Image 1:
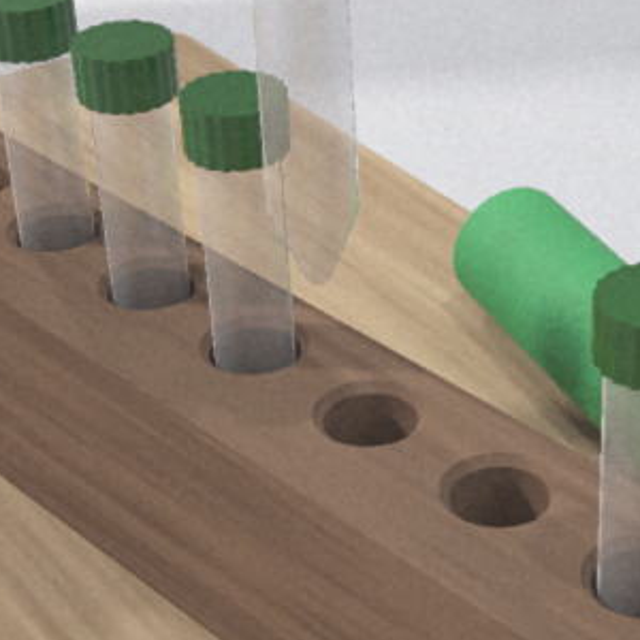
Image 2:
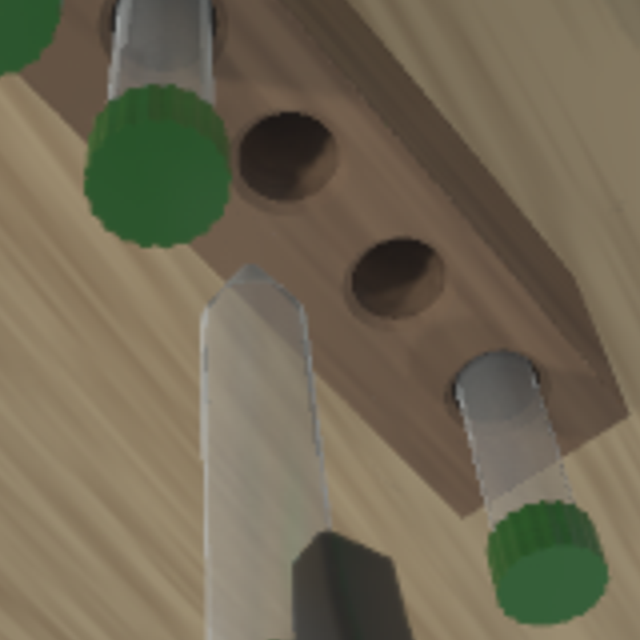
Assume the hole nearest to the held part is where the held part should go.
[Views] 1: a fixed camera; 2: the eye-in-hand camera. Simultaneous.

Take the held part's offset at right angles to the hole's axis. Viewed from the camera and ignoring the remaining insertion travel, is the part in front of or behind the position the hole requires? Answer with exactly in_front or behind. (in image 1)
in_front
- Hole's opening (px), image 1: x=370, y=412
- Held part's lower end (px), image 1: x=318, y=279
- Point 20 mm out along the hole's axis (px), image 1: x=364, y=300
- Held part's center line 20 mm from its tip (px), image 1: x=310, y=155
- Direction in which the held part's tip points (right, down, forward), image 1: [0.00, 0.85, 0.52]
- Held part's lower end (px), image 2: x=250, y=274
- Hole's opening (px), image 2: x=288, y=162
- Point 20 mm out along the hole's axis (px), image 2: x=298, y=234
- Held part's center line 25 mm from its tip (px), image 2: x=258, y=392
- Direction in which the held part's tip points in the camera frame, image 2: [-0.04, -0.54, 0.84]
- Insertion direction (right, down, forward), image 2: [-0.04, -0.54, 0.84]
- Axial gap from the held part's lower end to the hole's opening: 25.6 mm
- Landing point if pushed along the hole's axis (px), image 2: x=243, y=178
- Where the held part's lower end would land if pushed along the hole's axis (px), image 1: x=327, y=424
